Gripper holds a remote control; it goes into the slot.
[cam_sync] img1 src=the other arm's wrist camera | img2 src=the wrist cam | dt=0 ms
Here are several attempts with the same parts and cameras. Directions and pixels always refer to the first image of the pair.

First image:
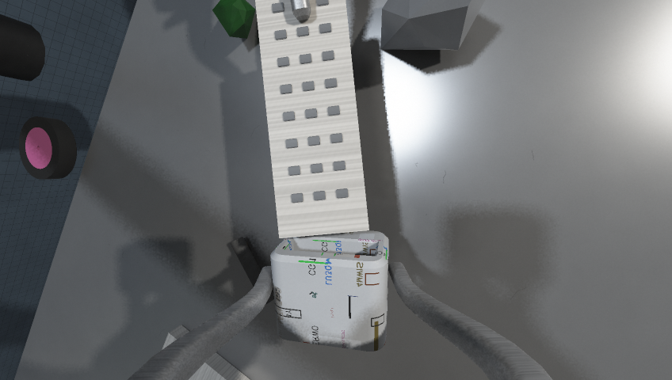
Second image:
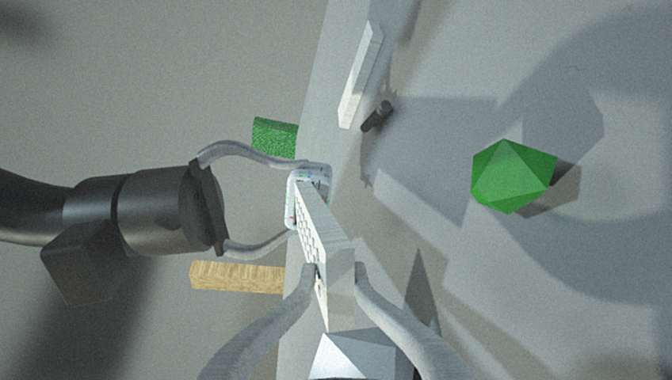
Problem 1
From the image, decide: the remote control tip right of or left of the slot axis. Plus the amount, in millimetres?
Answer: 2.2 mm left
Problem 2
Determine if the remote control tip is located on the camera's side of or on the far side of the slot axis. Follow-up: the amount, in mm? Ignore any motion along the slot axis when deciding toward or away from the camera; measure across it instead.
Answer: 1.0 mm to the far side
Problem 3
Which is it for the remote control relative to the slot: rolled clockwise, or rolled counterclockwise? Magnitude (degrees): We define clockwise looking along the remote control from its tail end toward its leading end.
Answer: 8.0° counterclockwise
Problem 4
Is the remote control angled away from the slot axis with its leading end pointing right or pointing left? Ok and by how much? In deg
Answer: 3.8° right
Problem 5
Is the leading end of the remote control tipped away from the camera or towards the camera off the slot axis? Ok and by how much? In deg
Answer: 14.6° towards
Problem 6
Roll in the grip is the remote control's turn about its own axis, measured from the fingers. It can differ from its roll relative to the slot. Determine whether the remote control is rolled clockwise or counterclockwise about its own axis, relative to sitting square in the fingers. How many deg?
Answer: 0.6° counterclockwise
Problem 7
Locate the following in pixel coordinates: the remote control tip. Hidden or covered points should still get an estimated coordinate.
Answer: x=325, y=232
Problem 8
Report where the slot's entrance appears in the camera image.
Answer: x=330, y=244

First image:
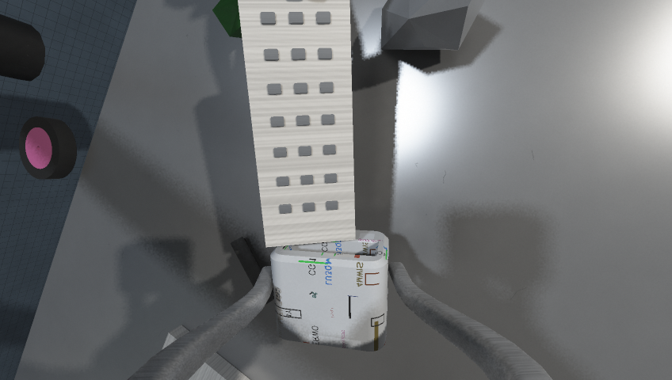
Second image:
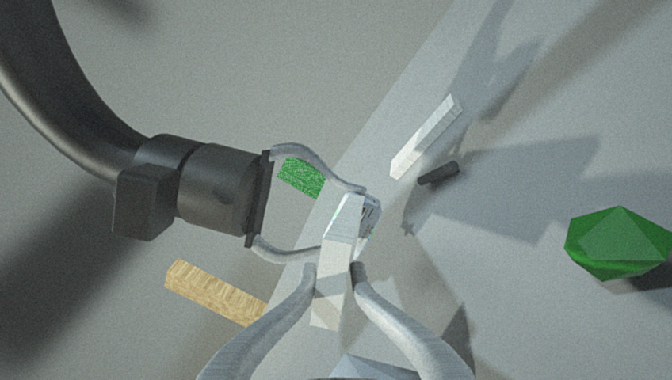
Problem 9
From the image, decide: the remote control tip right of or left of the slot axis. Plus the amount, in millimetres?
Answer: 8.8 mm left
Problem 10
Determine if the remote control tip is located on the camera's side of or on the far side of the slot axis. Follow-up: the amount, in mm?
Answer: 2.8 mm to the far side
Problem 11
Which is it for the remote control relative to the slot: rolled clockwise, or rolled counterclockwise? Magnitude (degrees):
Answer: 18.2° counterclockwise
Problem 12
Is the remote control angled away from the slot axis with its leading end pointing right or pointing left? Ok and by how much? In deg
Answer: 0.8° right
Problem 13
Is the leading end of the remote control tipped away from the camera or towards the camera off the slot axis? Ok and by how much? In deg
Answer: 0.9° away
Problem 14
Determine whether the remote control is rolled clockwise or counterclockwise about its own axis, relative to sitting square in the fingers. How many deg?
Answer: 9.3° clockwise
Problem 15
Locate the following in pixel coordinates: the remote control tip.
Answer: x=311, y=237
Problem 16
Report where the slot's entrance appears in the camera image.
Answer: x=330, y=244

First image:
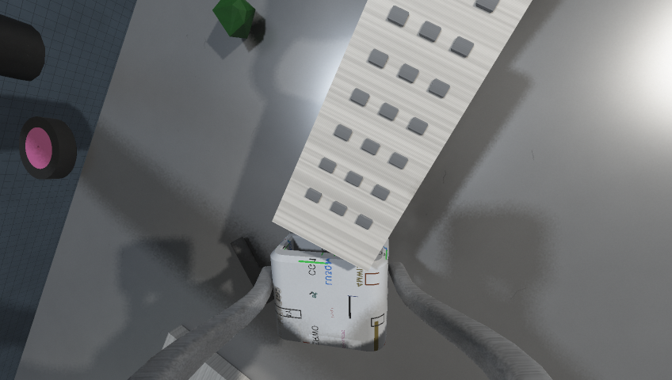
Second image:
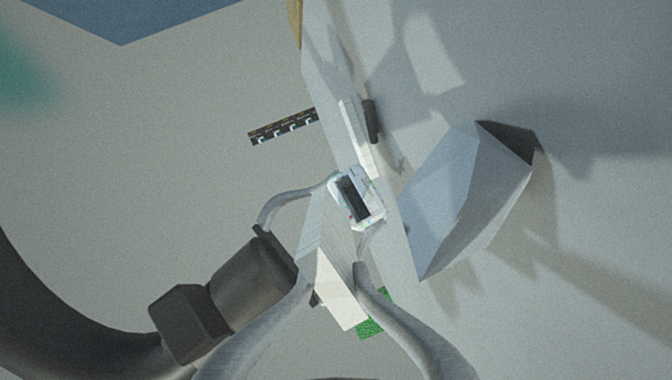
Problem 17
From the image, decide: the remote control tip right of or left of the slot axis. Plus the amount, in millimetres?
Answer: 3.0 mm left
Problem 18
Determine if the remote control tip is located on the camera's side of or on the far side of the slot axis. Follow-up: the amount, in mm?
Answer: 18.1 mm to the camera's side
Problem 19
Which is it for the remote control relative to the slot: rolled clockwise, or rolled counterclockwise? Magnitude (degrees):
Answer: 1.1° counterclockwise
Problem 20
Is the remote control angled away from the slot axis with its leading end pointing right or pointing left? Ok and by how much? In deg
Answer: 26.2° left
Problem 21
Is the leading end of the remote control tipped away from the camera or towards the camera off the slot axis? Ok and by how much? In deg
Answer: 7.7° away
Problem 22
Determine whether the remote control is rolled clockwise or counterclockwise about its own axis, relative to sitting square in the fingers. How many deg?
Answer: 31.3° counterclockwise
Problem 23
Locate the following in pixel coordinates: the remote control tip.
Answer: x=323, y=239
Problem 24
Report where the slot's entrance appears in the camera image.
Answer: x=330, y=244
